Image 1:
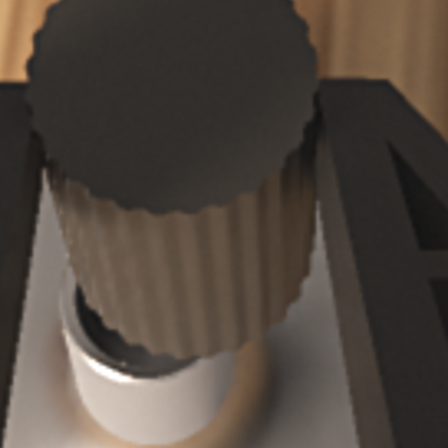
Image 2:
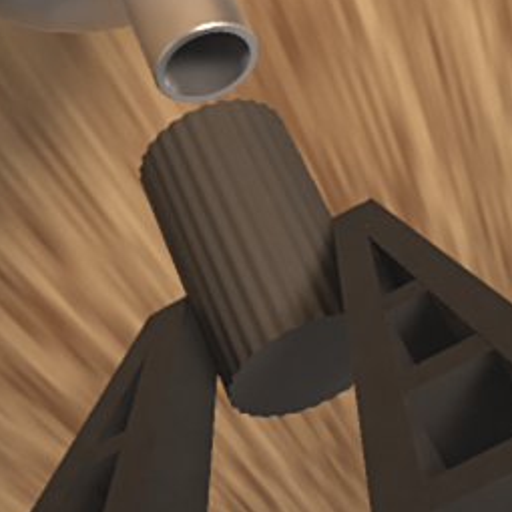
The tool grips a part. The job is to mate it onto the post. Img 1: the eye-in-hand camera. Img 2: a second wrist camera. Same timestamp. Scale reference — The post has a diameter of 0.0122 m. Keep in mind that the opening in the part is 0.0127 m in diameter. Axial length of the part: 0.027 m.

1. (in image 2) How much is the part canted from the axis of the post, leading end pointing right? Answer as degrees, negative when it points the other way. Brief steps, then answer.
Leading end at [213, 153]
20 mm back along its center line: [283, 306]
If it were straight, that would be at [279, 308]
The difference has a component of 4.6 px right
At about 10.49 px/mm, that's 4.6 / 10.49 = 0.4 mm
Its rear end leans asin(0.4 / 20) = 1° that way, so its leading end points left
=> -1
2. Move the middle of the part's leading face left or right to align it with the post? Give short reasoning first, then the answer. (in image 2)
Leading end at [213, 153], post at [207, 64]
Gap along the axis ≈ 10.6 mm
Pushed straight on, it lands at [182, 83]
Its miss has a component of 30.1 px left
Scale that way ≈ 9.09 px/mm
Offset = 30.1 / 9.09 = 3.3 mm
=> right
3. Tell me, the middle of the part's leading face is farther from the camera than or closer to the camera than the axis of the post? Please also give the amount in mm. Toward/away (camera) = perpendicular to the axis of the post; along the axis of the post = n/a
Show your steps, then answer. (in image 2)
Image 2: leading end at [213, 153], post at [207, 64]
Image 1: leading end at [191, 237], post at [145, 296]
Let g be the gap along the axis, d the offset away from image 2's camera, and s the offset to the right in image 2
s ≈ -3.3 mm
In image 2 it looks 8.8 mm out along the axis: 0.76 g + 0.65 d + 0.01 s = 8.8
In image 1 it looks 3.4 mm out along the axis: 0.3 g + 0.91 d + 0.27 s = 3.4
Solving: g = 10.6 mm, d = 1.2 mm
=> 1.2 mm farther
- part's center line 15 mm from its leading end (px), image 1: [181, 153]
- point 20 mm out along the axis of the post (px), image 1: [133, 196]
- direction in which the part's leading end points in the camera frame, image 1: [0.06, 0.51, 0.86]
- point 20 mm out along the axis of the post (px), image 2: [270, 203]
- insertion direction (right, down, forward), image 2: [-0.33, -0.70, 0.63]
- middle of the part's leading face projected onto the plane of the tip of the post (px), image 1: [194, 287]
